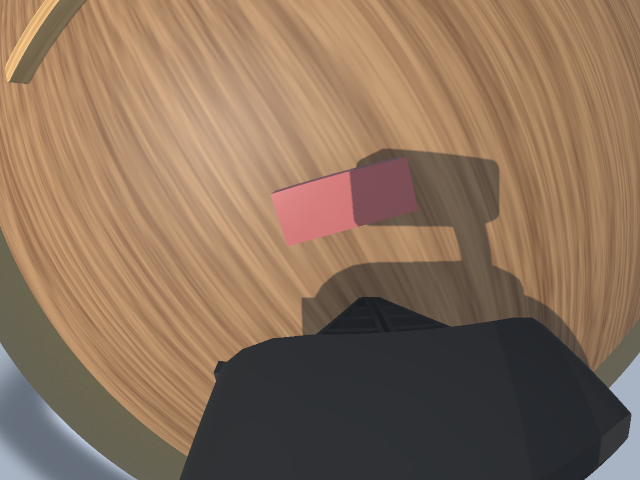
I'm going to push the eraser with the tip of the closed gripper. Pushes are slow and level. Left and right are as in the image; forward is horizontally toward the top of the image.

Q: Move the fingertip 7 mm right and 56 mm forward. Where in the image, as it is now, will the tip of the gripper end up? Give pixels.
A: [392, 180]

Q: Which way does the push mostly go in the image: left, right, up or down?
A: up

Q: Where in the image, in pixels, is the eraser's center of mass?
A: [345, 199]

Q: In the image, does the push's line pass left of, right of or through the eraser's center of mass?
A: Right of it

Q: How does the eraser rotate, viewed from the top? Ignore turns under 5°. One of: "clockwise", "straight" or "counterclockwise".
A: counterclockwise
